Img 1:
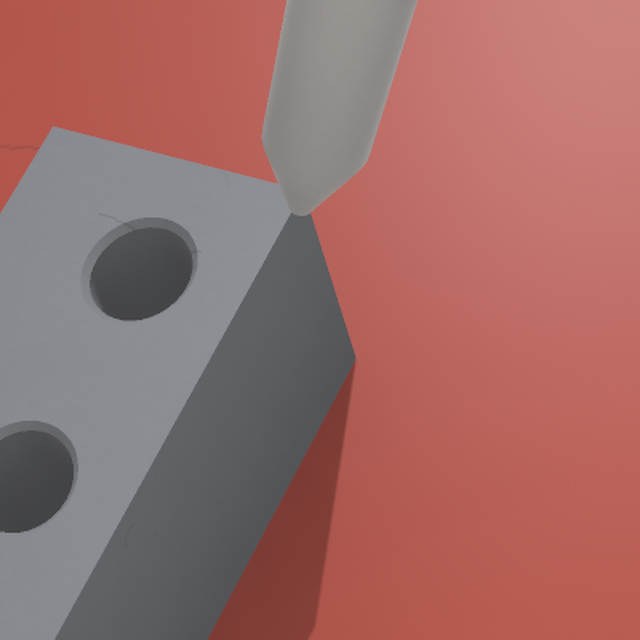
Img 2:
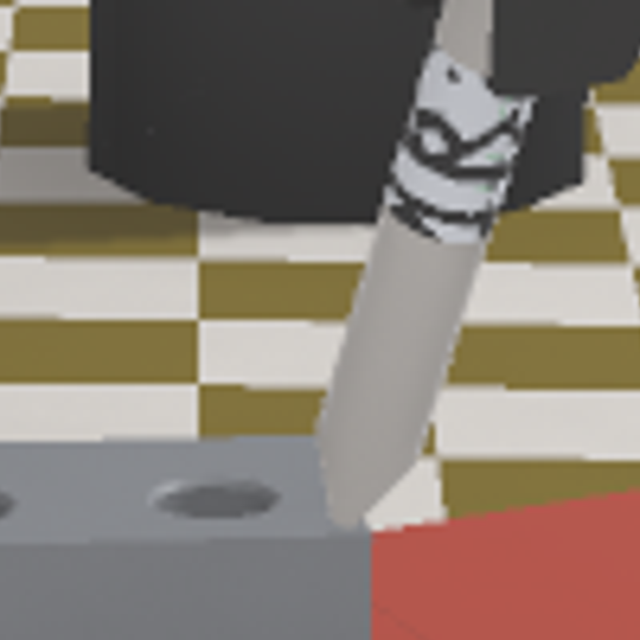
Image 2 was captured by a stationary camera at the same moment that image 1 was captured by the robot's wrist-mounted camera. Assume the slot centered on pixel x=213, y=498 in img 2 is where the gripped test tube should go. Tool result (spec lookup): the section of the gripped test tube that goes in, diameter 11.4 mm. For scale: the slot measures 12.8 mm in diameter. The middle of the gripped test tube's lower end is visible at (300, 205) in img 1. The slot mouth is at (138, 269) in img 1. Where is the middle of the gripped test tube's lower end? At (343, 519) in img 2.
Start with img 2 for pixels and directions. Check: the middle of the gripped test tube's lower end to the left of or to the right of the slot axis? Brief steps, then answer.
Tip at (343, 519), slot at (213, 498)
Gap along the axis ≈ 2.4 mm
Pushed straight in, it lands at (343, 541)
Its miss has a component of 130.5 px to the right
Scale that way ≈ 9.35 px/mm
Offset = 130.5 / 9.35 = 14.0 mm
=> Right
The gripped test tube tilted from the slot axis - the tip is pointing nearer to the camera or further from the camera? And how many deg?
16° further
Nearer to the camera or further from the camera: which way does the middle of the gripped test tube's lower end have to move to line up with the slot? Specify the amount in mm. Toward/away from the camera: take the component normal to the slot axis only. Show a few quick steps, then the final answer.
Img 2: tip at (343, 519), slot at (213, 498)
Img 1: tip at (300, 205), slot at (138, 269)
Let g be the gap along the axis, d the offset away from img 2's camera, and s the offset to the right in img 2
s ≈ 14.0 mm
In img 2 it looks -2.1 mm out along the axis: 0.95 g + 0.31 d = -2.1
In img 1 it looks 19.0 mm across the axis (right is positive): -0.48 d + 0.88 s = 19.0
Solving: g = 2.3 mm, d = -13.9 mm
=> 13.9 mm further
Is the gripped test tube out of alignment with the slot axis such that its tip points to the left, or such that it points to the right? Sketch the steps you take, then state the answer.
Tip at (343, 519)
50 mm back along its center line: (466, 124)
If it were straight, that would be at (352, 58)
The difference has a component of 112.6 px to the right
At about 9.78 px/mm, that's 112.6 / 9.78 = 11.5 mm
Its rear end leans asin(11.5 / 50) = 13° that way, so its tip points to the left
=> Left
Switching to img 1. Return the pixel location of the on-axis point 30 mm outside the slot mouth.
(38, 89)
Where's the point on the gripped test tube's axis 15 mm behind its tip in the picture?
(324, 106)
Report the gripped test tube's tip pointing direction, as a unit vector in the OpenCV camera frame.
[-0.05, 0.38, 0.92]
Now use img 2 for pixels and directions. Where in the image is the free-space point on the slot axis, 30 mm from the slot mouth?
(216, 229)
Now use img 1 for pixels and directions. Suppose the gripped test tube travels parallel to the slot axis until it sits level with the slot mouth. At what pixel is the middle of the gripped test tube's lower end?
(304, 218)
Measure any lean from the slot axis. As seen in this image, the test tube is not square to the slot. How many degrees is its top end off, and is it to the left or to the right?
20 degrees, to the right
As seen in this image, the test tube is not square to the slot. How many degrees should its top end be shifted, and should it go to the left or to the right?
20 degrees, to the left
